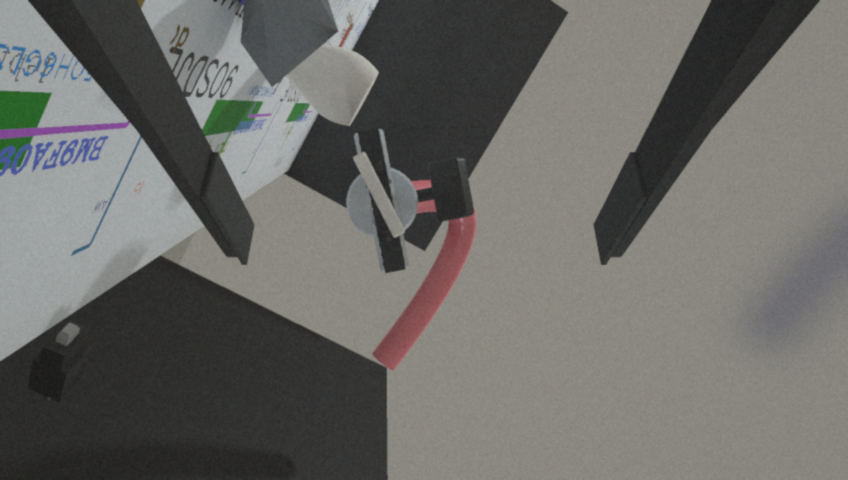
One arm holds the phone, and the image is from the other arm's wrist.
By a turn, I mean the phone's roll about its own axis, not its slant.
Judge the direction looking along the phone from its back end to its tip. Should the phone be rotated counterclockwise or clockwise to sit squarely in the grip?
counterclockwise

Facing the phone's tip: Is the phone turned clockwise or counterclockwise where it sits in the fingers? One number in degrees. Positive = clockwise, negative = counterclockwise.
-16

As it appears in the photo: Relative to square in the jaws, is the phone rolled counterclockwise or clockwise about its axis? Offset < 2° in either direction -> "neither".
counterclockwise
